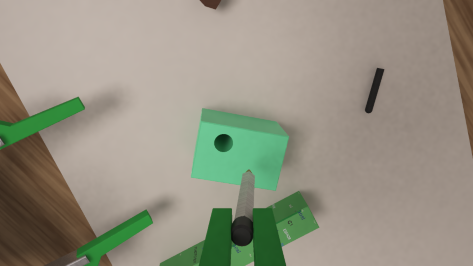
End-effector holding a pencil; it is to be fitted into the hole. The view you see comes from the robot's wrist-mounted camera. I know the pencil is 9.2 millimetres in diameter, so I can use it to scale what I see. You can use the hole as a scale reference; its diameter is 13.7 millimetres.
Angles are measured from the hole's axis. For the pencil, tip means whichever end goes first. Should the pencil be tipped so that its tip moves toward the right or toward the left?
Its tip should move toward the left.
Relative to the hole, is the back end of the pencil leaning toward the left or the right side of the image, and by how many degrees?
Toward the left side, 6 degrees
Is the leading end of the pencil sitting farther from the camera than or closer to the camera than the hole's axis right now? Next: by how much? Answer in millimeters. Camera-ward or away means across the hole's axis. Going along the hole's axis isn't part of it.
19 mm farther
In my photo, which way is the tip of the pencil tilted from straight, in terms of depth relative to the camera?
Away from the camera
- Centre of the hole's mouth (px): [223, 143]
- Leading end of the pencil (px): [249, 169]
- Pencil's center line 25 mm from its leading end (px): [247, 179]
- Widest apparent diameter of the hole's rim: 19 px
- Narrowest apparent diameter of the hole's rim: 18 px
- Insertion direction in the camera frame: [-0.08, -0.25, 0.96]
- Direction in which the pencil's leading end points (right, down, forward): [0.06, -0.14, 0.99]
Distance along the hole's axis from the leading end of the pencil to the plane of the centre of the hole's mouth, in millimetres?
Can't tell exactly from this far: roughly 7 to 33 mm. A closer look would help.
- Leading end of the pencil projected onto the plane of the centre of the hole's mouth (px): [247, 163]
